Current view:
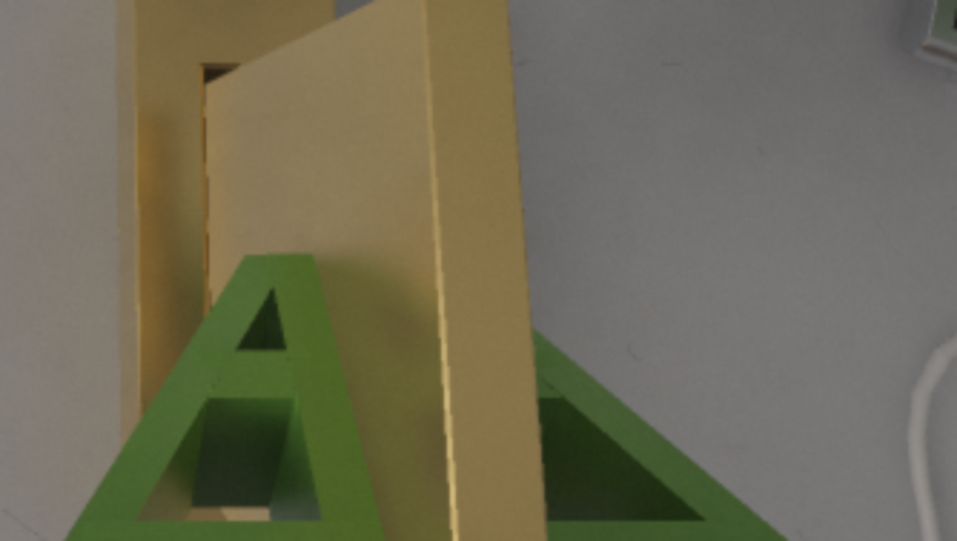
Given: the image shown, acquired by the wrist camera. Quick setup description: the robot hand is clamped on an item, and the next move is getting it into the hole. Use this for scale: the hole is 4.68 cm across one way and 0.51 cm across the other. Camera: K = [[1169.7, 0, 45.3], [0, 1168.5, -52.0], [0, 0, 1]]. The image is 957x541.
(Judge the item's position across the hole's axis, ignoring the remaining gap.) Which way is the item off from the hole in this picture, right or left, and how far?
Left, 5.2 mm

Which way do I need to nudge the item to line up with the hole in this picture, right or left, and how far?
Right, 5.2 mm

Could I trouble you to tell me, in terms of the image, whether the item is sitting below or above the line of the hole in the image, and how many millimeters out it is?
Below, 4.7 mm
